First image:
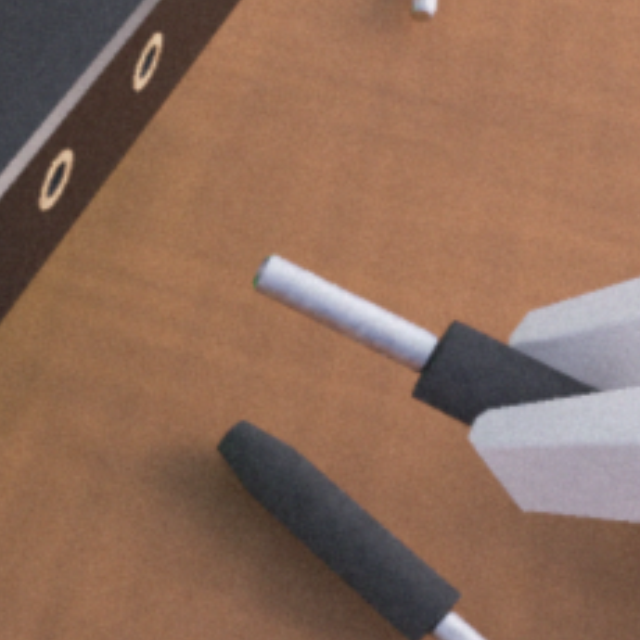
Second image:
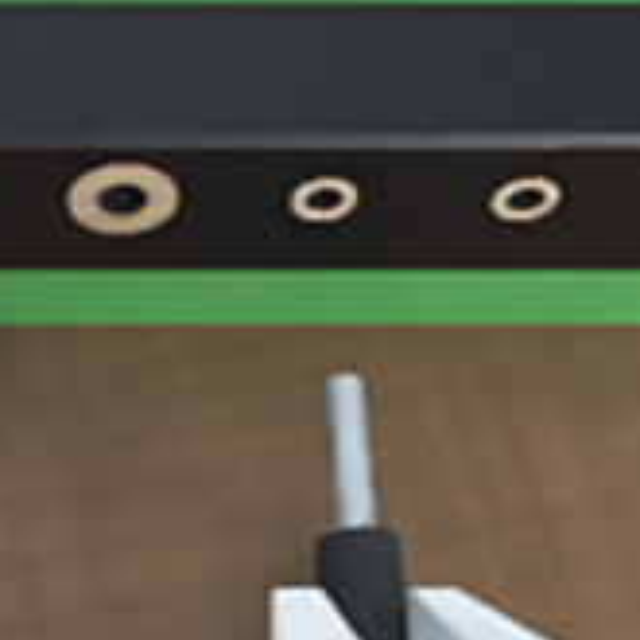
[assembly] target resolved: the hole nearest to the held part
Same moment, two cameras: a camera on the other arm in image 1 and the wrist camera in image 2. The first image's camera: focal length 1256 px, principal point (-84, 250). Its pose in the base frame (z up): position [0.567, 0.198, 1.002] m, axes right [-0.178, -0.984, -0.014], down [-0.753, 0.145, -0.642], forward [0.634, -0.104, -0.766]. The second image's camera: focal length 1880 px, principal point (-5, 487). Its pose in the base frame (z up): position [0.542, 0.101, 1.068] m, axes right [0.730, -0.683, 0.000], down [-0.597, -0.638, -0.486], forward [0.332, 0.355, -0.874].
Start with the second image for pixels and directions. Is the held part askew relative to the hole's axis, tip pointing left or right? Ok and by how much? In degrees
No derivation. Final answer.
Right, 1°
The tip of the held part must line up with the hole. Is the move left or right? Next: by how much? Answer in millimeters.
0 mm
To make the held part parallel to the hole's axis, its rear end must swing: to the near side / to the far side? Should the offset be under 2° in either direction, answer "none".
Near side
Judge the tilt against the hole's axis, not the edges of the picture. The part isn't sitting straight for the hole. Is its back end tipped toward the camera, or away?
Away
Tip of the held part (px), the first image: (258, 269)
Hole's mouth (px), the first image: (56, 179)
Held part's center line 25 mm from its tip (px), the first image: (505, 394)
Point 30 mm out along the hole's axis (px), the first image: (328, 299)
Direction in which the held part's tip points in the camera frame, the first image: [-0.84, -0.46, 0.29]
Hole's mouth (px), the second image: (324, 199)
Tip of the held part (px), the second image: (343, 379)
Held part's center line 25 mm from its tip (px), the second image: (362, 609)
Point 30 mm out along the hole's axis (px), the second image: (349, 439)
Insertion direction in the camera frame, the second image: [0.00, -0.87, 0.49]
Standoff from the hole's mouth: 23 mm
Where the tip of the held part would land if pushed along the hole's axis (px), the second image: (323, 200)
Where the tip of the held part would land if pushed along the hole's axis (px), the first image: (55, 180)
